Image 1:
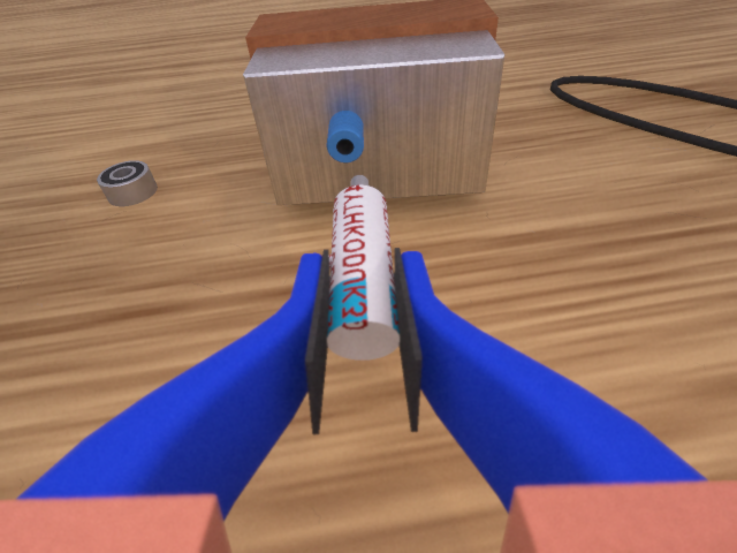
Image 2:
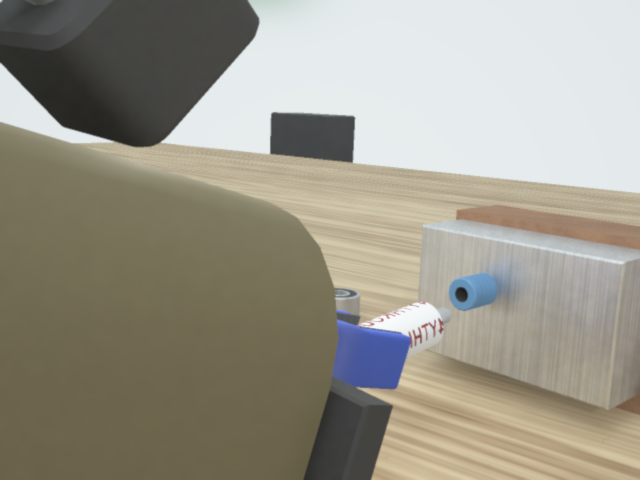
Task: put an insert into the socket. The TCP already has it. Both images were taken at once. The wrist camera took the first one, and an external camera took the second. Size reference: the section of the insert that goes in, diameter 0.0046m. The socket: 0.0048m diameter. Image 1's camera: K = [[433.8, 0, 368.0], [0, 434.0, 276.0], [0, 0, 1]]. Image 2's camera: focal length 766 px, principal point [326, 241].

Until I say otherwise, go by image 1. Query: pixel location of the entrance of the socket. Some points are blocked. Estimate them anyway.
[345, 147]
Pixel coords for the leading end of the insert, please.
[359, 181]
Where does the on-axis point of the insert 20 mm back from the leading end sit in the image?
[360, 237]
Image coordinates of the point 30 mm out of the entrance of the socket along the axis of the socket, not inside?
[341, 212]
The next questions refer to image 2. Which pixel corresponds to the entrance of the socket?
[461, 294]
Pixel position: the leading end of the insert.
[445, 314]
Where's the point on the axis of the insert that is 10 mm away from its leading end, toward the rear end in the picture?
[423, 324]
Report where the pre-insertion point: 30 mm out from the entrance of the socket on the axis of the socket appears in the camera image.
[396, 310]
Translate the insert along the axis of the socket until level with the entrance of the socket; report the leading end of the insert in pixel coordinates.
[470, 307]
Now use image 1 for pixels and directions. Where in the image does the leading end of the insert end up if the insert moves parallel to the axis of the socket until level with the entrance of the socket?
[359, 157]
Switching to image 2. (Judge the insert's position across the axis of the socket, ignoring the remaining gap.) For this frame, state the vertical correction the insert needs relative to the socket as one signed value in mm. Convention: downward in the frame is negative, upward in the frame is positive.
+4.5 mm
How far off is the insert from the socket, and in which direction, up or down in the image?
4.5 mm down
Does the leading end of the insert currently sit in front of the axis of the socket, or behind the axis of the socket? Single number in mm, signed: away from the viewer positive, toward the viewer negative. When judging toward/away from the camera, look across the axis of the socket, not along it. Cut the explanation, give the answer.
-2.0
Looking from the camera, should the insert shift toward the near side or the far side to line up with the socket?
Far side
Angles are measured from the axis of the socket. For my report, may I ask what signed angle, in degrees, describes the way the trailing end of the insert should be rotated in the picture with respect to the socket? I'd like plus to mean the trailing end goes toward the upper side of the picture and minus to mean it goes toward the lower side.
+5°
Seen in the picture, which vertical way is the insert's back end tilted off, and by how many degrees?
Down, 5°
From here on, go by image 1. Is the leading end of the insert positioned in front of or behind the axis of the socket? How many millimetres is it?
2.8 mm behind
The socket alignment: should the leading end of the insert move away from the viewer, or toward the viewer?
toward
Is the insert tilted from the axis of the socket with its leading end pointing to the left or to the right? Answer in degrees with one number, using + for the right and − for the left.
-1
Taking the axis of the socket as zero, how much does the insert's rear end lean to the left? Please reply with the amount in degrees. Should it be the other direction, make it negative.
-1
